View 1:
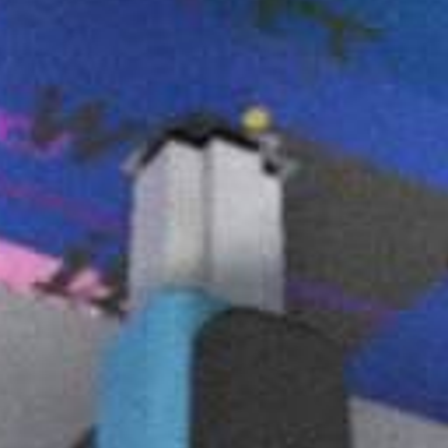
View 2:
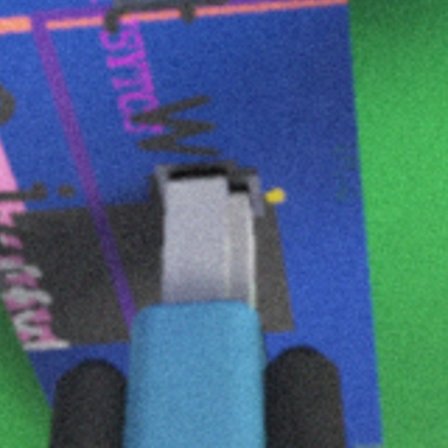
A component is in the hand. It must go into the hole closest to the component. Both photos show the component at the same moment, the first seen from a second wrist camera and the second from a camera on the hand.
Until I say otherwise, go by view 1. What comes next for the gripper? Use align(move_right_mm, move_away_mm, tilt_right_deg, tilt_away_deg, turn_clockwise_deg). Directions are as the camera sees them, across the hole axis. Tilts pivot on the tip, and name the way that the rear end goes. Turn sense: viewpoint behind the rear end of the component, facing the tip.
align(0.1, 0.1, 0, 0, 0)
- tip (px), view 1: (207, 177)
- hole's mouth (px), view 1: (209, 165)
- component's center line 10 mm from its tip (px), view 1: (206, 281)
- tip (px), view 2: (202, 208)
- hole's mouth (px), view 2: (203, 199)
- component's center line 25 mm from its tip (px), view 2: (199, 440)
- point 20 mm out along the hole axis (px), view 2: (200, 374)
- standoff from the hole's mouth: 1.3 mm
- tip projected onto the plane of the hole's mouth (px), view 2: (203, 198)
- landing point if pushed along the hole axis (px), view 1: (207, 165)
